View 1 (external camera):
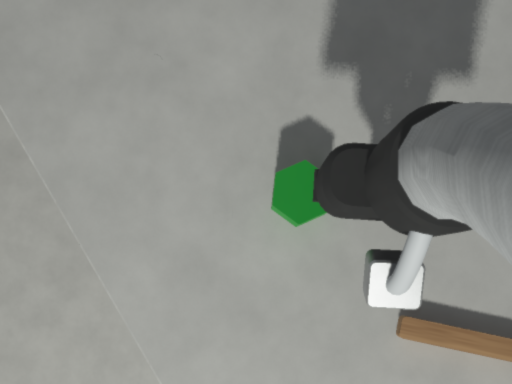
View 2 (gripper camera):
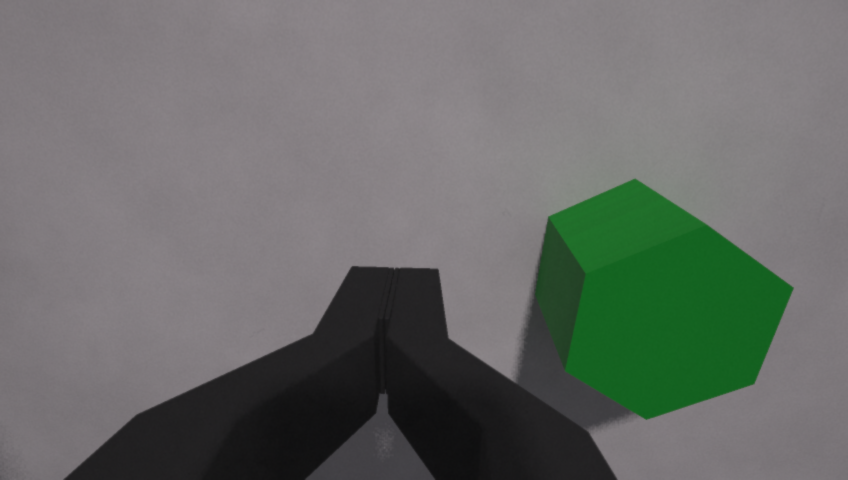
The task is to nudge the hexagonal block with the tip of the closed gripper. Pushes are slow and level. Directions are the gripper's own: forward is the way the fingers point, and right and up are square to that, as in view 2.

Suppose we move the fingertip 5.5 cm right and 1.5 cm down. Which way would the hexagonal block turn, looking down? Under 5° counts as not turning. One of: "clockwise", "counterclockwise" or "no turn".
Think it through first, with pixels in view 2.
The push goes from (395, 301) to (603, 358).
In view 2, it goes mostly right.
The center of mass is at (640, 291). Projected to the push's height, it's at (663, 318).
The push's line passes below the center of mass.
Pushing right, below the center of mass, turns it counterclockwise.
Answer: counterclockwise

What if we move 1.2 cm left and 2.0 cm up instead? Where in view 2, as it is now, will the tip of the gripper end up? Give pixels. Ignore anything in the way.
(343, 227)

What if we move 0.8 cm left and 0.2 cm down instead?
(365, 308)

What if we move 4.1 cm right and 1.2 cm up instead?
(563, 263)

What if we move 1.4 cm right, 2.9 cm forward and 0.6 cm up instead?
(450, 237)

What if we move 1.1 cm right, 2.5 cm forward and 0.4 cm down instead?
(437, 273)

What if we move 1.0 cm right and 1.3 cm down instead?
(434, 344)
